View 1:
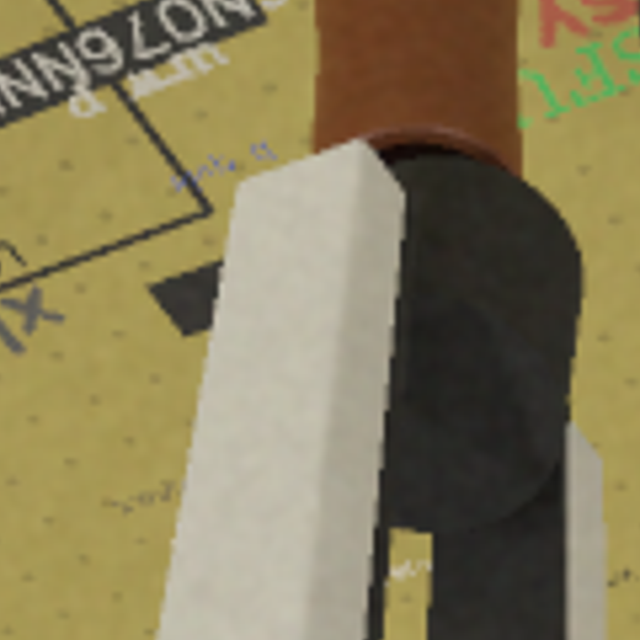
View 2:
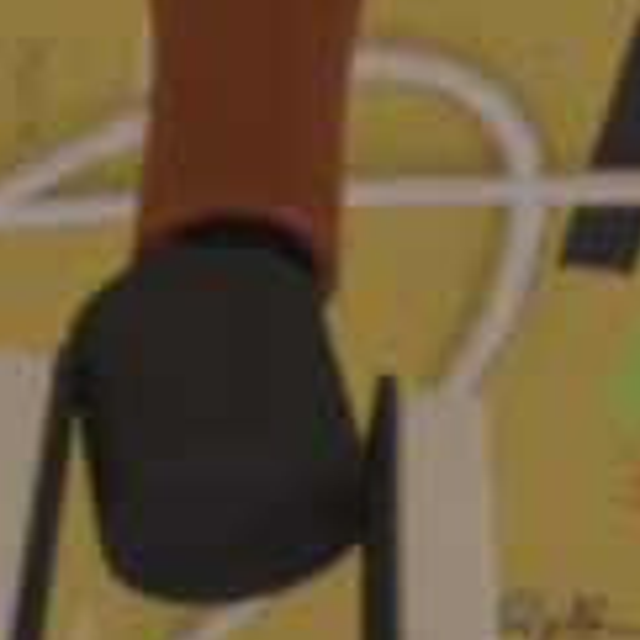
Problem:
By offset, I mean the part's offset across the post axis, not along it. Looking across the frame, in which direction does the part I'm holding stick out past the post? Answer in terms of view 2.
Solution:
To the left.
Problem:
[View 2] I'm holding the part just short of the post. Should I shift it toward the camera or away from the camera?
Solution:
I should shift it toward the camera.
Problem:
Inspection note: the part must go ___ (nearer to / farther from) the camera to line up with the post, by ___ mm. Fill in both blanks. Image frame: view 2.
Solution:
Nearer to, 1 mm
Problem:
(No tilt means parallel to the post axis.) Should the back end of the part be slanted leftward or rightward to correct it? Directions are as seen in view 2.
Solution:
It should be slanted leftward.
